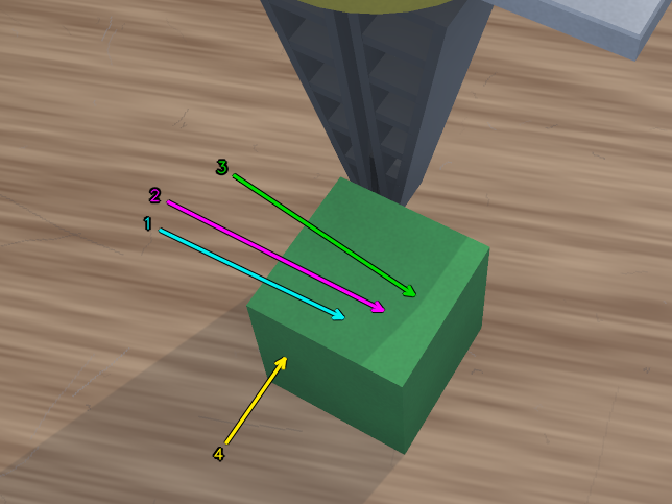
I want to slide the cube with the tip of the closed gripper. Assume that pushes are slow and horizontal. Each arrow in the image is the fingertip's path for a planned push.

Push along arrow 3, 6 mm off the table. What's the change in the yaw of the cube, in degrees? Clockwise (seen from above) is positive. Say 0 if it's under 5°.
39
